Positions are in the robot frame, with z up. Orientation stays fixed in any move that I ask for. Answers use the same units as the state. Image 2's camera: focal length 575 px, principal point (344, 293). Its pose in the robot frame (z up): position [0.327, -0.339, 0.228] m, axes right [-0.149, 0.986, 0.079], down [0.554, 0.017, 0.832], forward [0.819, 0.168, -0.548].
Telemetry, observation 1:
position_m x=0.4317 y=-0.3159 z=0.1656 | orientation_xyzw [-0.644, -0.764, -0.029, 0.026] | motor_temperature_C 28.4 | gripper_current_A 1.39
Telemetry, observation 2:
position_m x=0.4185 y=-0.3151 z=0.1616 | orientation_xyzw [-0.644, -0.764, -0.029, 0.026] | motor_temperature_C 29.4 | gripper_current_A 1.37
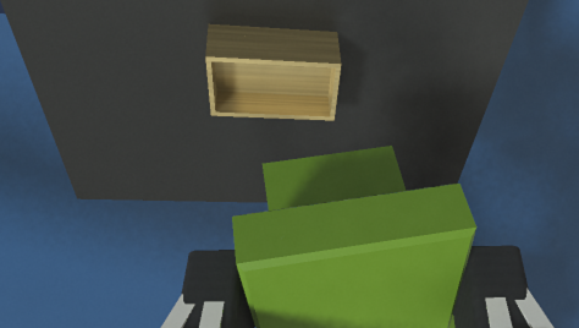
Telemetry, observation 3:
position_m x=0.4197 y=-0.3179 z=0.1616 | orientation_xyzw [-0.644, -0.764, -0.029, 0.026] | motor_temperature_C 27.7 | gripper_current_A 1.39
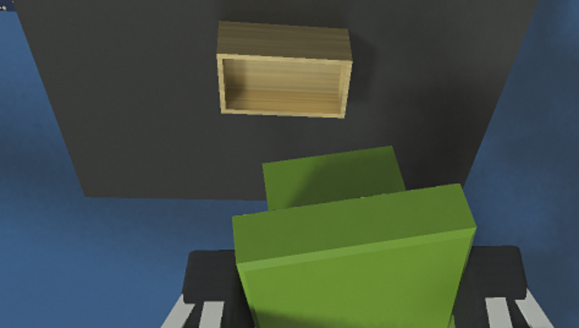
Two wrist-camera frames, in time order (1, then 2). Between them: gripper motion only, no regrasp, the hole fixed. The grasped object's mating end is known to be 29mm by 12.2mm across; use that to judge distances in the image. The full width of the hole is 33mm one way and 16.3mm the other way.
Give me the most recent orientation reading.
[-0.644, -0.764, -0.029, 0.026]

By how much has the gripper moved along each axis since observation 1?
x=-0.0120 y=-0.0020 z=-0.0040

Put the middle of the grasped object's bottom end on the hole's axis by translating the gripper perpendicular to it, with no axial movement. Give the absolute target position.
x=0.4279 y=-0.3265 z=0.1616

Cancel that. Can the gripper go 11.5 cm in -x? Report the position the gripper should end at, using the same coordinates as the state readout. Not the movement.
x=0.3047 y=-0.3179 z=0.1616
